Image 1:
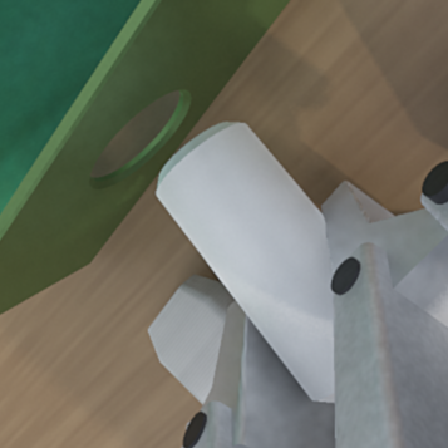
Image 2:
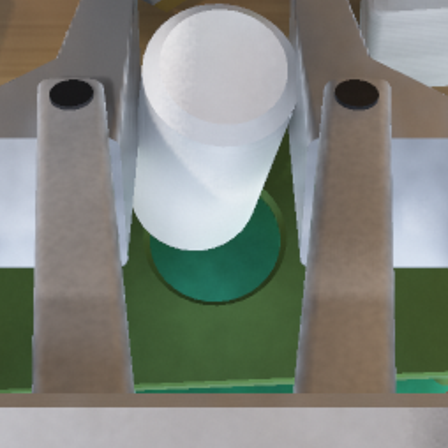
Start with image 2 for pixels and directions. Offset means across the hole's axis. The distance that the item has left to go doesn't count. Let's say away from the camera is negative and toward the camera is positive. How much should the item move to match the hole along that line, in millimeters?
+3.8 mm

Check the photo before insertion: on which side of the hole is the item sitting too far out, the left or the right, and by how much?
The left, 3.3 mm

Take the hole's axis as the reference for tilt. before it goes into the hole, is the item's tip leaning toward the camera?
no

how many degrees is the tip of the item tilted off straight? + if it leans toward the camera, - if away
-4°

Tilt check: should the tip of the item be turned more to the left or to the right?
right

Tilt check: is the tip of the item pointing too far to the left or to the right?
left
